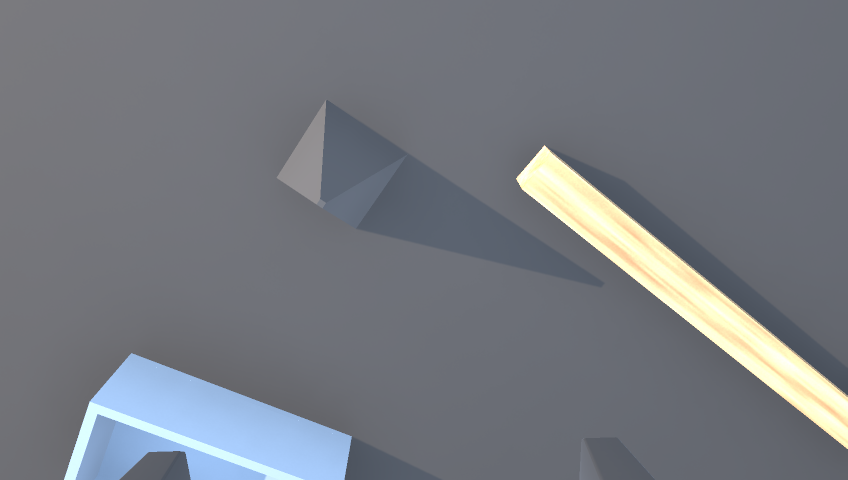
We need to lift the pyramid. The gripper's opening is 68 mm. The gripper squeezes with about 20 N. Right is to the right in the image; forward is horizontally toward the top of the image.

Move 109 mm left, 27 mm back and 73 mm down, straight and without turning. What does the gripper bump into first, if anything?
Nothing

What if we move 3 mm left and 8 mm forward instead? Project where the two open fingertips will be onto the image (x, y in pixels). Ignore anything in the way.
(165, 434) and (566, 421)

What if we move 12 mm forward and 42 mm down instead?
(247, 307) and (543, 296)

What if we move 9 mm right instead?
(238, 474) and (629, 461)
